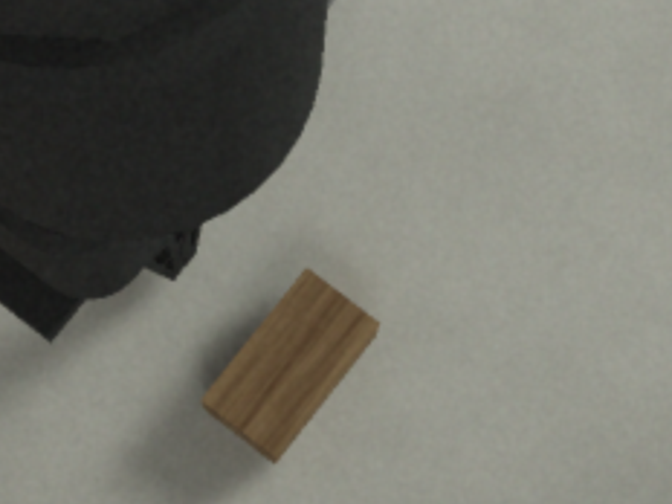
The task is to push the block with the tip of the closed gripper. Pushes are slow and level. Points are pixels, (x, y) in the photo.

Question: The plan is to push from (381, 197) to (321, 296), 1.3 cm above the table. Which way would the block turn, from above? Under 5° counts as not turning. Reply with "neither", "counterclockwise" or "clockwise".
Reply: neither
